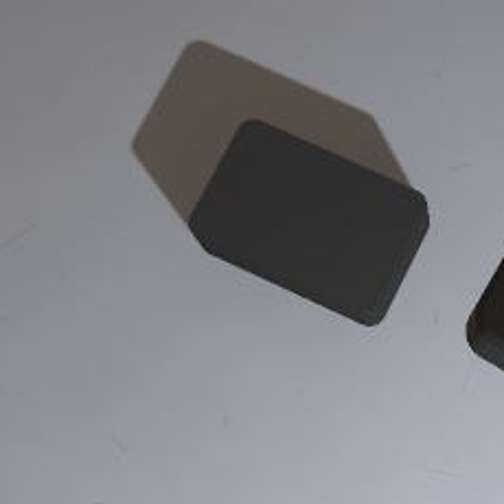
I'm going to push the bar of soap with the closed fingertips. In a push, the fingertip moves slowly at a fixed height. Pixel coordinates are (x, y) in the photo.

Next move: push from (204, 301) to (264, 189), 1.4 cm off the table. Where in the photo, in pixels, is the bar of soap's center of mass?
(311, 223)

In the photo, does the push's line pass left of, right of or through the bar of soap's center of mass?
Left of it

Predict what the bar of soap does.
It slides, and turns clockwise by about 35° (seen from above).
